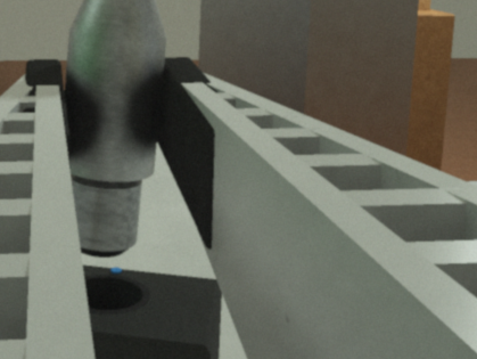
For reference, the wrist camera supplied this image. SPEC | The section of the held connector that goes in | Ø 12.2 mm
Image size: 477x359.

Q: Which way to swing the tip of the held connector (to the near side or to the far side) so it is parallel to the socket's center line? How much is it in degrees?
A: 1° to the far side
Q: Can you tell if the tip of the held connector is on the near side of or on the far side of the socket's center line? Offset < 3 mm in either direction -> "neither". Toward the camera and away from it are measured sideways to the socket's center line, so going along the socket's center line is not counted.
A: neither
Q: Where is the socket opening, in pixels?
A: [106, 293]
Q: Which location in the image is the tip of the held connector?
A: [99, 247]
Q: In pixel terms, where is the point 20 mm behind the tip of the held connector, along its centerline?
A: [109, 131]
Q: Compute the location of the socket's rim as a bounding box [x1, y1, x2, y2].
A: [69, 277, 142, 310]
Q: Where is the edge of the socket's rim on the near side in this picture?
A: [105, 310]
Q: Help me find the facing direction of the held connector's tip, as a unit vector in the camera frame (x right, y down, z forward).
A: [-0.08, 0.98, 0.16]
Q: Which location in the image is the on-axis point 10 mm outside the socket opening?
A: [107, 237]
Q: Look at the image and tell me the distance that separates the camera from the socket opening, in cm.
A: 14.6 cm
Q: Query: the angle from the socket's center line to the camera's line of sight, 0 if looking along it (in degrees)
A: 65
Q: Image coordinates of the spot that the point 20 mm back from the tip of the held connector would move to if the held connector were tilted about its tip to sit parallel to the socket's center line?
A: [101, 131]
